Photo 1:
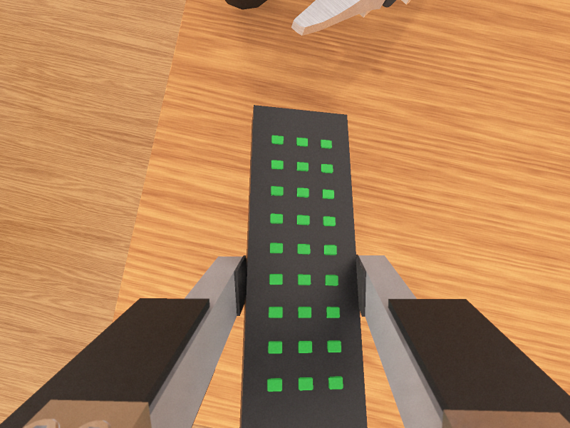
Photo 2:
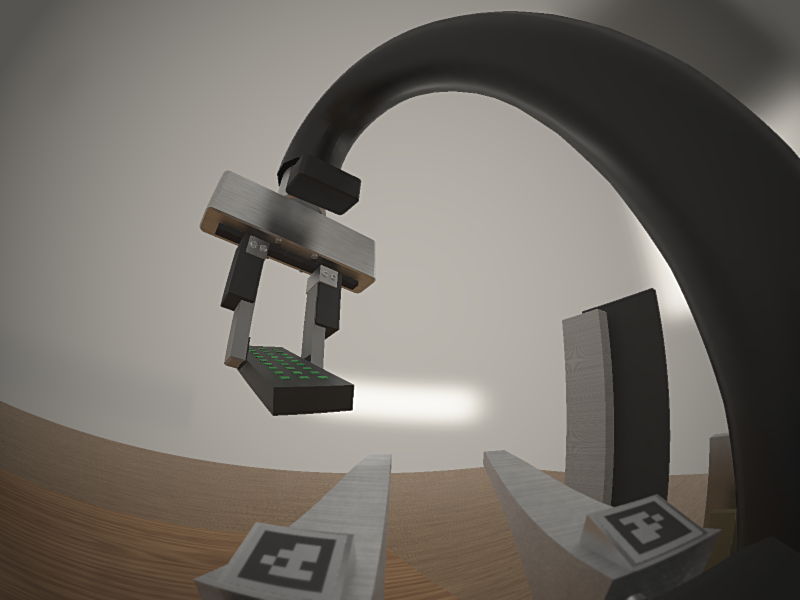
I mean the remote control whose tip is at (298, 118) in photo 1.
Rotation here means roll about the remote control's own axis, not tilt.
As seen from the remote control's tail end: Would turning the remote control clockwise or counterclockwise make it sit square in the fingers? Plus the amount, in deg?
13° counterclockwise
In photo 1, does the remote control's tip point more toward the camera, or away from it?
away
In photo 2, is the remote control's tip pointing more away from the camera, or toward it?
toward
